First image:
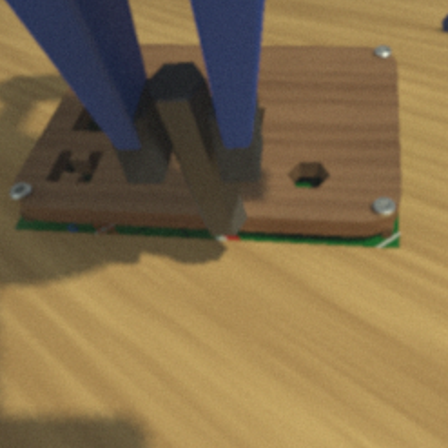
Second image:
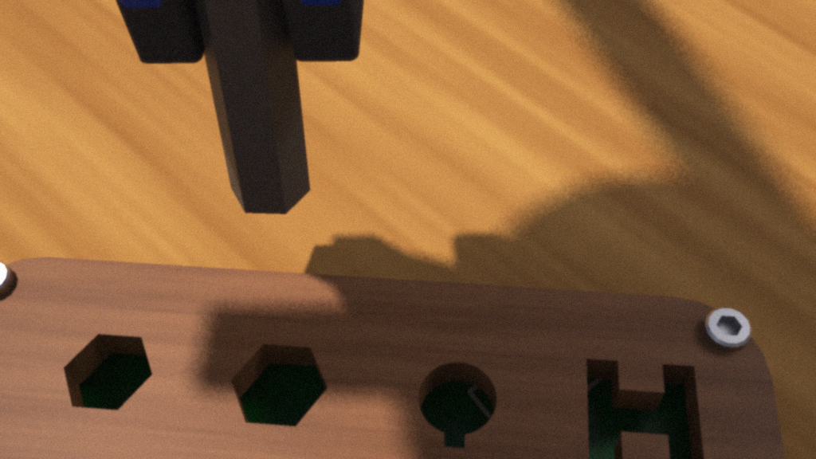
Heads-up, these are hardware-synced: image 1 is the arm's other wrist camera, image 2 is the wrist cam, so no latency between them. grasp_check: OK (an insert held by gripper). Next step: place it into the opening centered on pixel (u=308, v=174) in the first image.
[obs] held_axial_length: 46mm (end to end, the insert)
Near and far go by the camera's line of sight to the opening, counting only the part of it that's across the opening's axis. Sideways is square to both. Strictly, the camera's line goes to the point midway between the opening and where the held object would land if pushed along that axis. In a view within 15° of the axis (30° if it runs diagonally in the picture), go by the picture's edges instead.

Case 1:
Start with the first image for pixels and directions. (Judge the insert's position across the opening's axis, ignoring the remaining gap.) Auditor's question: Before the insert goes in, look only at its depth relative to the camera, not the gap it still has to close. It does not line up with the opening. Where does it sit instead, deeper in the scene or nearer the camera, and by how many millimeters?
Nearer the camera, 23.5 mm
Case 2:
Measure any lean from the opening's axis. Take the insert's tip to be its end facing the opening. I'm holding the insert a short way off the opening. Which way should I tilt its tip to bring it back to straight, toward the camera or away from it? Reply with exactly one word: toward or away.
toward
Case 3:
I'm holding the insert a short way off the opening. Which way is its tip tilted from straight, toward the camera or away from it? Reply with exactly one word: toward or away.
away
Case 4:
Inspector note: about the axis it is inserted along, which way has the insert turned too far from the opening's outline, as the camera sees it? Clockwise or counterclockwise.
counterclockwise
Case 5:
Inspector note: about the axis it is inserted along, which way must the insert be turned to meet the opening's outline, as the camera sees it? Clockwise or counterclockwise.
clockwise
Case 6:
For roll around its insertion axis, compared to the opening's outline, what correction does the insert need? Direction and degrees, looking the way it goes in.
Clockwise 4°
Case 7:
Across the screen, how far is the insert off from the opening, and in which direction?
25.4 mm to the left
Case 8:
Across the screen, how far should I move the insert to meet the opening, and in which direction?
25.4 mm to the right
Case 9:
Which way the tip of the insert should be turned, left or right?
It should be turned to the left.
